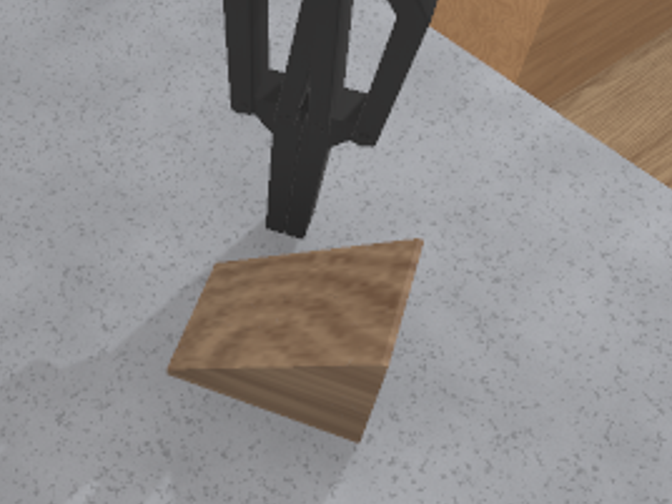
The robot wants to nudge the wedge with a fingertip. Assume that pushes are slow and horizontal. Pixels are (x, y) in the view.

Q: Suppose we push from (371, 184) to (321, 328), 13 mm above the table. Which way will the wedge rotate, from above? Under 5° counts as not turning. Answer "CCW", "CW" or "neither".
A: neither

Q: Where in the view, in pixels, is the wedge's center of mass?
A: (315, 332)

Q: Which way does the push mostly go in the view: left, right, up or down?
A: down
